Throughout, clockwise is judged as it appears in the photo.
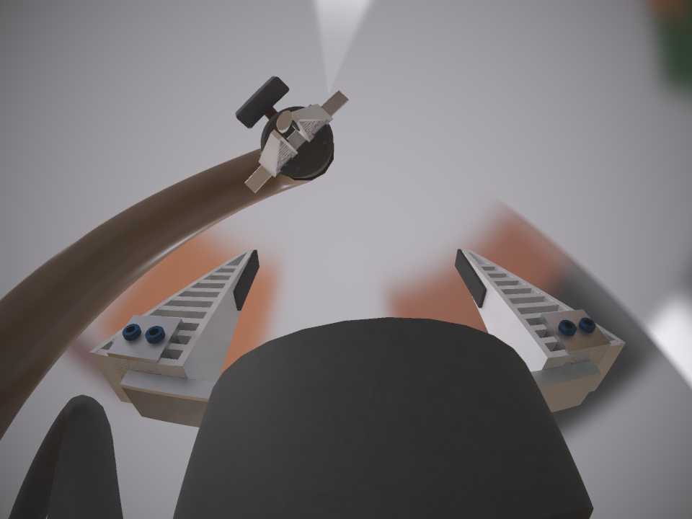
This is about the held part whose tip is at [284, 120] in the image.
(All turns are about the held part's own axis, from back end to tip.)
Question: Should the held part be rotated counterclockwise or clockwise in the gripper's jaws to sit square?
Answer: Clockwise
